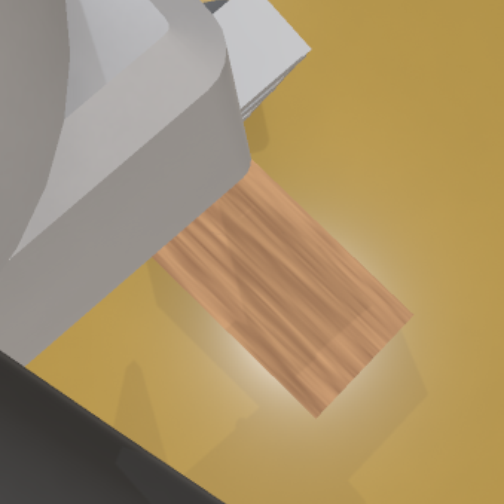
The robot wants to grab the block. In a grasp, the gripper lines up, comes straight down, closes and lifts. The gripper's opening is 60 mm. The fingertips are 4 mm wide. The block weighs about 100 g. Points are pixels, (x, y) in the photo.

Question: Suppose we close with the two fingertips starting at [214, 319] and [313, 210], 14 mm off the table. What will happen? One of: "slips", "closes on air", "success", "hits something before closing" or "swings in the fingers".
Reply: success
